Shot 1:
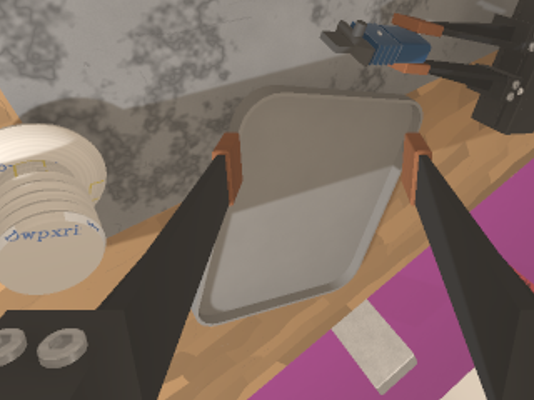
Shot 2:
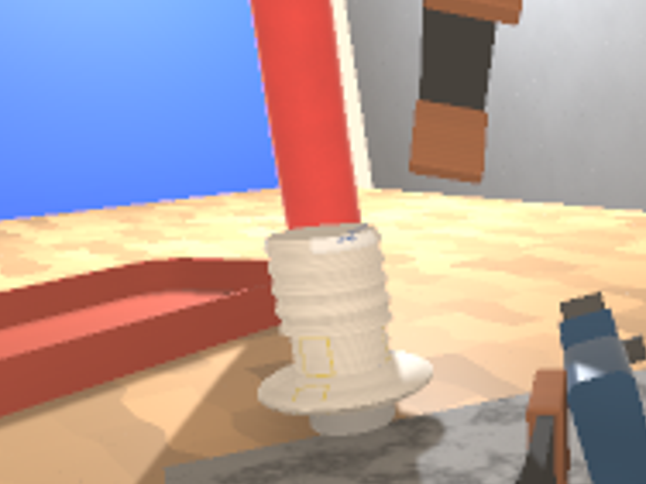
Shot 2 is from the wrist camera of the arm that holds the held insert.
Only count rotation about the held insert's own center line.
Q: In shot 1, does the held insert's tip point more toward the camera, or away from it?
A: Toward

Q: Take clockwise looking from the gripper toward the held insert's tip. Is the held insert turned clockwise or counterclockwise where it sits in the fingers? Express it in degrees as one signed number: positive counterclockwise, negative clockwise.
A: +15

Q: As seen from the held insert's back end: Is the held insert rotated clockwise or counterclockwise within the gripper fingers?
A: Counterclockwise

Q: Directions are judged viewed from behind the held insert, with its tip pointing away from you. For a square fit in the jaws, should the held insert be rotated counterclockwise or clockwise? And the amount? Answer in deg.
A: 15° clockwise

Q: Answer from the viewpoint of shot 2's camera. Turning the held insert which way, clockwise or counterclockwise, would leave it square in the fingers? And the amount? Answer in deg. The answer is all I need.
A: 15° clockwise
